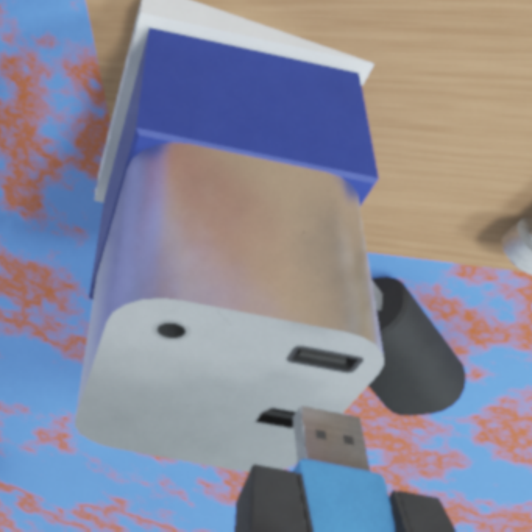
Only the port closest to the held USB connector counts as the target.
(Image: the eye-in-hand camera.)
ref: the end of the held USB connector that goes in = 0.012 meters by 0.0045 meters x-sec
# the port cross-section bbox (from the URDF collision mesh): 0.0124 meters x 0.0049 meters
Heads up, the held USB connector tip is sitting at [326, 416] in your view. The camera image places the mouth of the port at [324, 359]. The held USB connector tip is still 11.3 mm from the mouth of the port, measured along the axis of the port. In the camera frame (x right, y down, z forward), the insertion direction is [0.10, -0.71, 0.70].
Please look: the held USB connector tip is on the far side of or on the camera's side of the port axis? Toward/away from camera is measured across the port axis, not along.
far side
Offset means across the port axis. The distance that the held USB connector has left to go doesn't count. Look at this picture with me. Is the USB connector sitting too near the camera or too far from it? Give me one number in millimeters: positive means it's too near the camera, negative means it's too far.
-1.6 mm
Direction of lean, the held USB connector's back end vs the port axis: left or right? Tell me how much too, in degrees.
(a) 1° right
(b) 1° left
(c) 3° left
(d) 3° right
d
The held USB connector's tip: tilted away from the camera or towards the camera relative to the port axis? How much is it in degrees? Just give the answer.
away, 8°
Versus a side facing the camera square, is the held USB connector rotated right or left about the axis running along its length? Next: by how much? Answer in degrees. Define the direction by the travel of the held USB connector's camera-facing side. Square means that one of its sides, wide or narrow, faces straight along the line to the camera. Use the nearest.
right, 26°
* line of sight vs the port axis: 60°
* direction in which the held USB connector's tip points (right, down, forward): [0.08, -0.60, 0.79]
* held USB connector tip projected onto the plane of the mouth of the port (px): [321, 363]
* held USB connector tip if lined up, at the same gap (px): [329, 412]
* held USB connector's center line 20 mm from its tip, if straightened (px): [336, 526]
